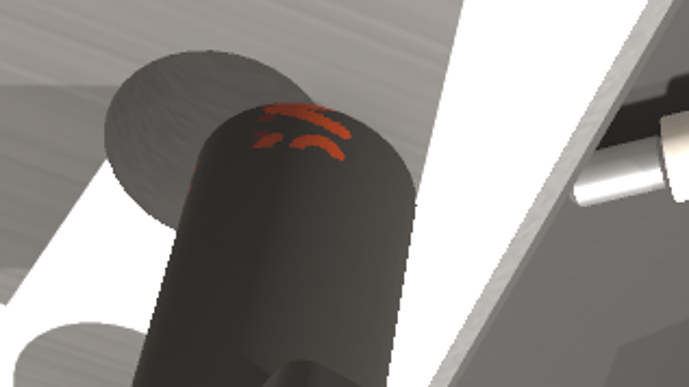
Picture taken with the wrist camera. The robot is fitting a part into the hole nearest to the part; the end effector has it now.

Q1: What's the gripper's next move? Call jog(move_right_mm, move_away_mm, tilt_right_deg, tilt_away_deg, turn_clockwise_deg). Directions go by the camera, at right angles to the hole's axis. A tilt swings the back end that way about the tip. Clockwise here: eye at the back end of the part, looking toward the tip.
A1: jog(-5.8, -0.9, 2, -4, 0)
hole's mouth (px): [219, 152]
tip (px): [306, 190]
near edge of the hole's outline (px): [236, 54]
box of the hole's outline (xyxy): [104, 50, 335, 244]
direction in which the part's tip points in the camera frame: [0.12, -0.81, 0.58]
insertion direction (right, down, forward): [0.07, -0.78, 0.63]
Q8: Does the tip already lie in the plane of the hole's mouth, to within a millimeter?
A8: yes
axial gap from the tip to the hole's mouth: 0.06 cm
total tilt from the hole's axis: 4°
